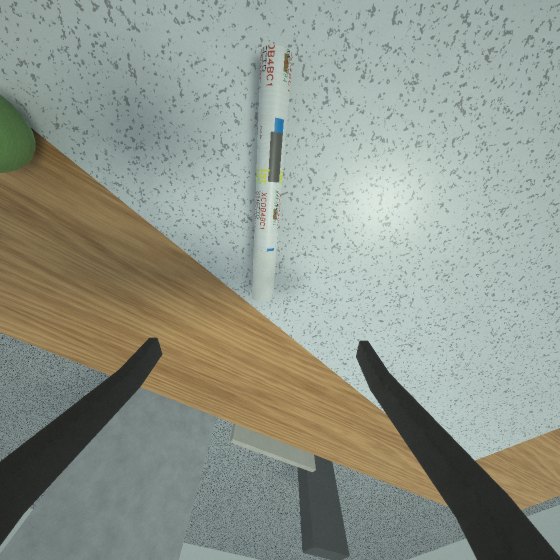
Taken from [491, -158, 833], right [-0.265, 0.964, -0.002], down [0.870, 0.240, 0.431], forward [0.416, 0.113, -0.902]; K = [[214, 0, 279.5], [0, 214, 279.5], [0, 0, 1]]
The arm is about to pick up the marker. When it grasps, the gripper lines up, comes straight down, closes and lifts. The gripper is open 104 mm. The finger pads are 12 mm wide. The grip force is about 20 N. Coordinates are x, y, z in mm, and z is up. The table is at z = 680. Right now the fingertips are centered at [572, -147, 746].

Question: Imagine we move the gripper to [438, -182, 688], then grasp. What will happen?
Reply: It's held firmly, and lifts cleanly.

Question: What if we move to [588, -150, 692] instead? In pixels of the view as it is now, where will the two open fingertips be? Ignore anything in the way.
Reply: [190, 311] and [322, 313]

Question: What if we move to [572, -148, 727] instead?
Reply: [175, 323] and [345, 325]
